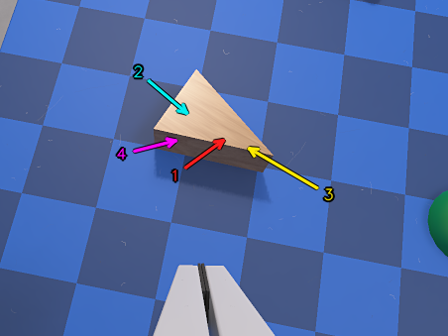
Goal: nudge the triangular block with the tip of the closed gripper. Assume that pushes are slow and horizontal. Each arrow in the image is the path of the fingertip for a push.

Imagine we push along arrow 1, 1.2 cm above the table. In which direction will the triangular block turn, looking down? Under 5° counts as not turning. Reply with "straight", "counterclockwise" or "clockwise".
counterclockwise
